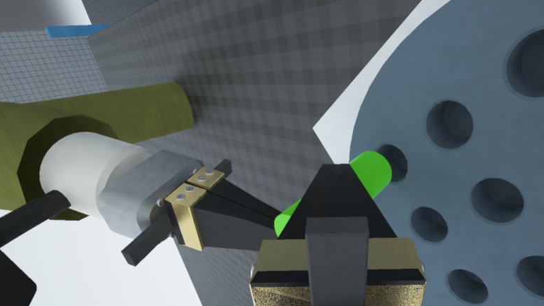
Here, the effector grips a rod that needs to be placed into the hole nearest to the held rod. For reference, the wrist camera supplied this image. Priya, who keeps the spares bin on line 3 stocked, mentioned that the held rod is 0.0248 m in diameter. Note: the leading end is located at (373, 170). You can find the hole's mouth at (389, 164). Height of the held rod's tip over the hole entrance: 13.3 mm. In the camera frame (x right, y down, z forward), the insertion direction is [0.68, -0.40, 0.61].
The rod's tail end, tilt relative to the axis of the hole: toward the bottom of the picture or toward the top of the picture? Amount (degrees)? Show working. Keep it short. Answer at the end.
Leading end at (373, 170)
10 mm back along its center line: (365, 177)
If it were straight, that would be at (363, 175)
The difference has a component of 2.1 px toward the bottom of the picture
At about 1.7 px/mm, that's 2.1 / 1.7 = 1.2 mm
Its tail end leans asin(1.2 / 10) = 7° that way, so its leading end points toward the top of the picture
Answer: Down, 7°
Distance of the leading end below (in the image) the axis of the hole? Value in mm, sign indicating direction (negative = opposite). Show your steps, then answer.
Leading end at (373, 170), hole at (389, 164)
Gap along the axis ≈ 13.3 mm
Pushed straight in, it lands at (385, 162)
Its miss has a component of 2.9 px toward the top of the picture
Scale that way ≈ 1.57 px/mm
Offset = 2.9 / 1.57 = 1.8 mm
Answer: -1.8
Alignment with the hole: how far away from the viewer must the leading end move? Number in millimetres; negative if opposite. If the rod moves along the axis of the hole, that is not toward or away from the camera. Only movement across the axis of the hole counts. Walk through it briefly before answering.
Leading end at (373, 170), hole at (389, 164)
Gap along the axis ≈ 13.3 mm
Pushed straight in, it lands at (385, 162)
Its miss has a component of 2.2 px away from the viewer
Scale that way ≈ 1.22 px/mm
Offset = 2.2 / 1.22 = 1.8 mm
Answer: -1.8
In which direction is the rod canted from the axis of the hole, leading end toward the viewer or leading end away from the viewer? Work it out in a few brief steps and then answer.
Leading end at (373, 170)
10 mm back along its center line: (365, 177)
If it were straight, that would be at (363, 175)
The difference has a component of 0.8 px toward the viewer
At about 1.2 px/mm, that's 0.8 / 1.2 = 0.7 mm
Its tail end leans asin(0.7 / 10) = 4° that way, so its leading end points away from the viewer
Answer: Away
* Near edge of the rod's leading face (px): (387, 161)
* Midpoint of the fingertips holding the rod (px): (336, 189)
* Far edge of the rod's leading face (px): (360, 177)
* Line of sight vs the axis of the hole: 40°
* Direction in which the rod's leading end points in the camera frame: [0.58, -0.48, 0.66]
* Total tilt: 8°
